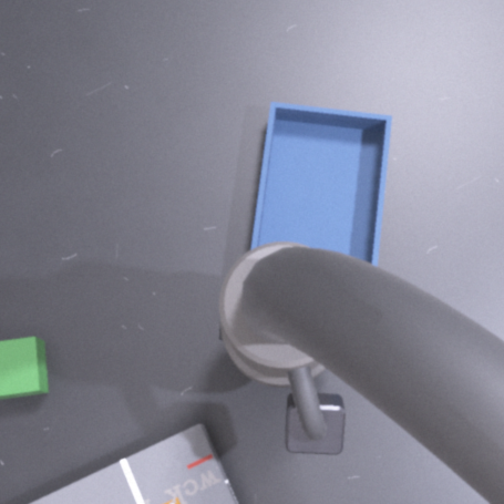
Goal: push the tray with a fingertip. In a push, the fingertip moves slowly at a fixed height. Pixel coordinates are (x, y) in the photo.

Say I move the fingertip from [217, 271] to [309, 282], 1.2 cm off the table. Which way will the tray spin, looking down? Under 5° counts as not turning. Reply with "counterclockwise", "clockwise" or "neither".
counterclockwise
